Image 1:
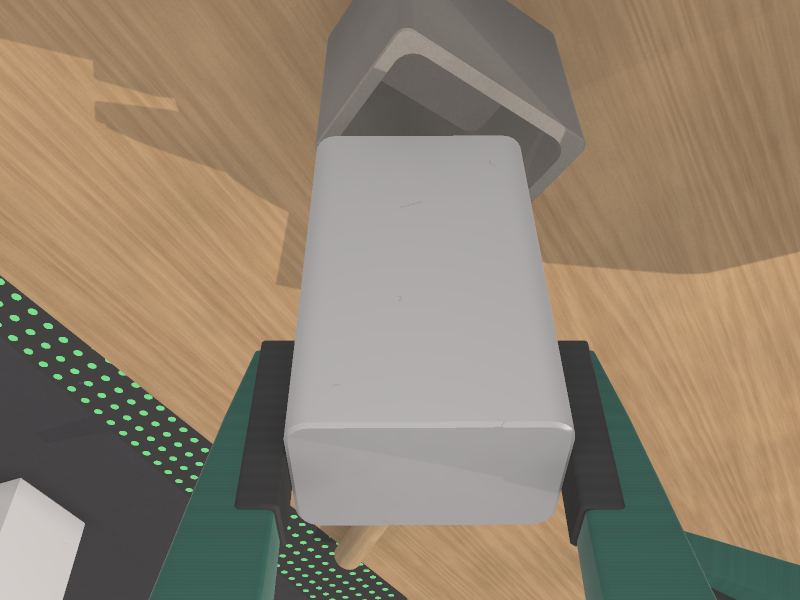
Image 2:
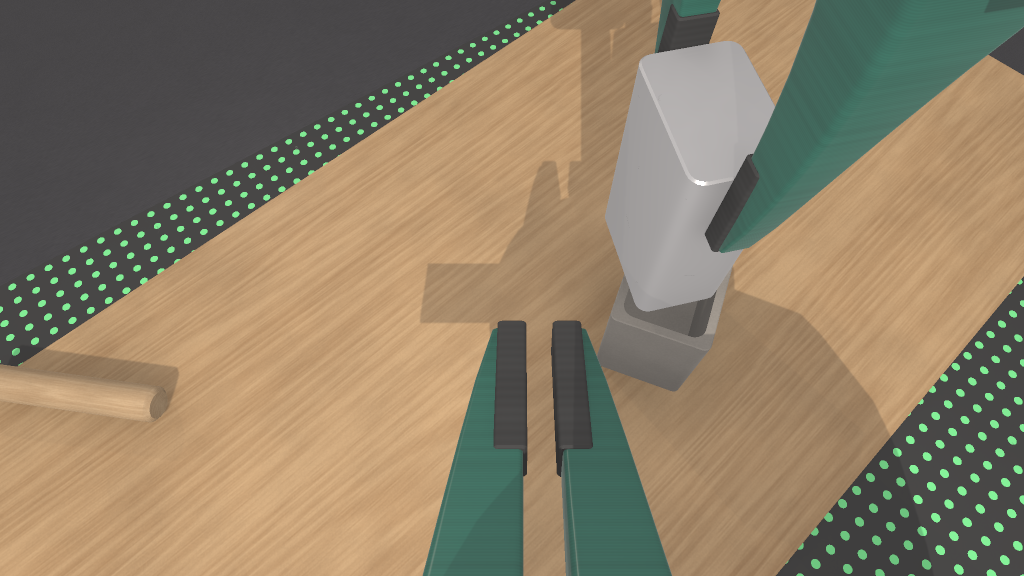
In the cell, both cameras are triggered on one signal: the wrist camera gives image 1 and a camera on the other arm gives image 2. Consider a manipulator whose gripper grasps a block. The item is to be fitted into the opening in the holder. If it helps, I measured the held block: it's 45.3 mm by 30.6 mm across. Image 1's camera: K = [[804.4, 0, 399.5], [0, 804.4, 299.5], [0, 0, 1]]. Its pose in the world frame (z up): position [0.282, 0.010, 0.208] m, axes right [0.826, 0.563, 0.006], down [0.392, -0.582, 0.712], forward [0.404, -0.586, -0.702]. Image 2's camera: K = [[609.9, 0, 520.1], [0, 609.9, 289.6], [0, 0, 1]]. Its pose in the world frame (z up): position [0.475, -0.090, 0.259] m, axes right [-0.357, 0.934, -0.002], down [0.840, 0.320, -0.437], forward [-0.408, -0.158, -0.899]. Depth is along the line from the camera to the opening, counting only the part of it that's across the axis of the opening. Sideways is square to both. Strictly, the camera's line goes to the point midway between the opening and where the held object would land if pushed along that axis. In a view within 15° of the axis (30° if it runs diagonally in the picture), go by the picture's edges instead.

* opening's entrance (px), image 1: [450, 148]
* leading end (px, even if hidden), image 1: [417, 190]
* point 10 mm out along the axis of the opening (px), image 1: [452, 174]
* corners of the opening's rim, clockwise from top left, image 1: [407, 45], [569, 147], [485, 232], [330, 148]
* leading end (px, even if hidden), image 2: [658, 252]
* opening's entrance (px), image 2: [677, 274]
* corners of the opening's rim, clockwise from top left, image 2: [653, 215], [730, 239], [703, 341], [620, 312]
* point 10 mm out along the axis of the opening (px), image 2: [683, 262]
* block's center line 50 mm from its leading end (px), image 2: [691, 170]
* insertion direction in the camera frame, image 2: [0.00, 0.44, 0.90]
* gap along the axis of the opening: 7.2 mm
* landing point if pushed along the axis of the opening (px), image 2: [654, 261]
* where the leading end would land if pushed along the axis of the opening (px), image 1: [417, 171]

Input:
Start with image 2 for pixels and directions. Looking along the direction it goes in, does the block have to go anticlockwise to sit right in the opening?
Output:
No

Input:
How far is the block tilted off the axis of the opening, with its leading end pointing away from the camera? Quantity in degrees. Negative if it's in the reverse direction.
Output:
0

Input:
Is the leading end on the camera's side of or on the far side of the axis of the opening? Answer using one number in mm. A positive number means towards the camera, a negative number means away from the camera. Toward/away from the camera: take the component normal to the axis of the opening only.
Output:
-1.6

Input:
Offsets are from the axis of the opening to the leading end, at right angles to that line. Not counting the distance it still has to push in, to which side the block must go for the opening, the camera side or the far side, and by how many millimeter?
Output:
To the camera side, 1.6 mm.

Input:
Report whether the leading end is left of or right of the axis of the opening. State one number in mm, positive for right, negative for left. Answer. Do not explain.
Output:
-10.0

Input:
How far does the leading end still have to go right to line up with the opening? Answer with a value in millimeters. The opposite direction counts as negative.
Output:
10.0

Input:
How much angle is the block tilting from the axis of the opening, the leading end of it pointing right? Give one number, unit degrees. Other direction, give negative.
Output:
0
